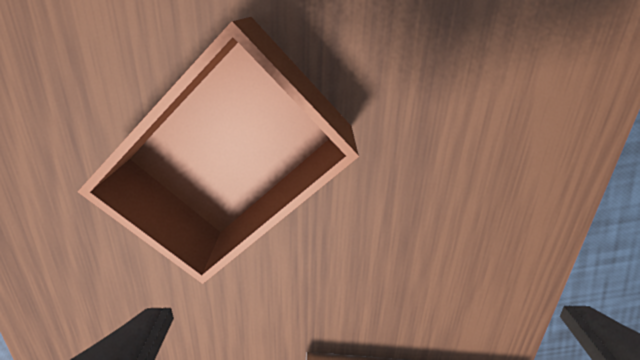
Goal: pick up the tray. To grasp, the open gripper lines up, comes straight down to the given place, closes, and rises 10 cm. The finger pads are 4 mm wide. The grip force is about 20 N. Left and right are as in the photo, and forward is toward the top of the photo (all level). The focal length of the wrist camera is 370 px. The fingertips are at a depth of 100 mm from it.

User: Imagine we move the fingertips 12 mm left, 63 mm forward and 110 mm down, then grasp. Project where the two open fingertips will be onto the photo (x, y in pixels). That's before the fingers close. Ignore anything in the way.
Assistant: (209, 31) and (435, 29)

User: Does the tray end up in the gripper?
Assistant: No
